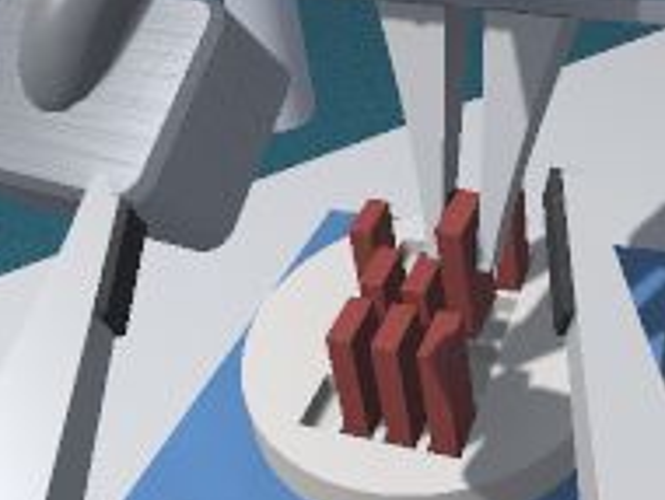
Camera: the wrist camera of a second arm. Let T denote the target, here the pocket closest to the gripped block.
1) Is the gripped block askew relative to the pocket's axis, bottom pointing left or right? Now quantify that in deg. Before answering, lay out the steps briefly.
Bottom at [474, 316]
30 mm back along its center line: [464, 245]
If it were straight, that would be at [465, 236]
The difference has a component of 2.2 px left
At about 3.54 px/mm, that's 2.2 / 3.54 = 0.6 mm
Its top leans asin(0.6 / 30) = 1° that way, so its bottom points right
Answer: 1 degree right

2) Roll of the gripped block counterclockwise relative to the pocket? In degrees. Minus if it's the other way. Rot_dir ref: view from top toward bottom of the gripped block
-7

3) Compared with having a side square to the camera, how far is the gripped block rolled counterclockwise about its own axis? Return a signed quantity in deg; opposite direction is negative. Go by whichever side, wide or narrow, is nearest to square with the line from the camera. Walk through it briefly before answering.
Across its bottom, its midline runs from [463, 312] to [486, 319]
Square to the camera, that would run from [462, 317] to [487, 314]
So it's rolled about 30° clockwise
Answer: -30

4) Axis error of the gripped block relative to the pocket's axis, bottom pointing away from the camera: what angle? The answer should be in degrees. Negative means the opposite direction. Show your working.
If it were straight, the gripped block would be seen about 47° from end-on
It's seen about 40° from end-on
Its top leans 47 - 40 = 7° closer to the camera, so its bottom points farther from the camera
Answer: +7
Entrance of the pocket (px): [476, 368]
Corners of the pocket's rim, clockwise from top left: [469, 342], [500, 347], [483, 395], [450, 389]
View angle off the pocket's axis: 44 degrees
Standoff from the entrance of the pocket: 20.5 mm
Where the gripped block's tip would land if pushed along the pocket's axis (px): [480, 365]
